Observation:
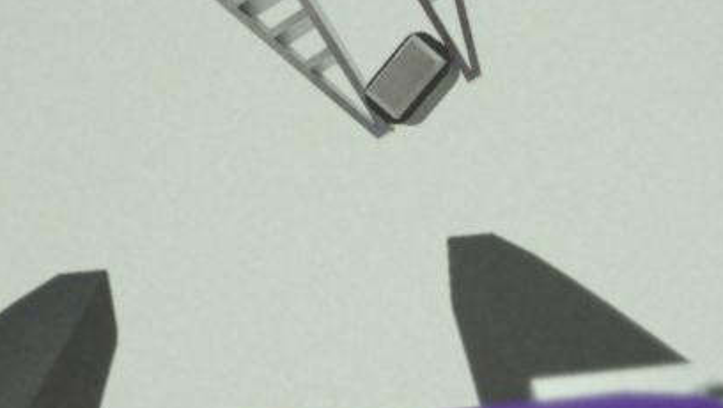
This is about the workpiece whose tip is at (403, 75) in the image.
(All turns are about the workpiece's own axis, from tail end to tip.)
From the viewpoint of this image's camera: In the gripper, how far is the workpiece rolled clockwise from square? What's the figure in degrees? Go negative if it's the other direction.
-17.7

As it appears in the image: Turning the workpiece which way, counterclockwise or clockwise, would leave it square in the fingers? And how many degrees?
clockwise, 17.7°

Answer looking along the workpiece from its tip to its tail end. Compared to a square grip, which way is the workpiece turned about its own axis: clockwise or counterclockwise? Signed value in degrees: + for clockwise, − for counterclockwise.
-17.7
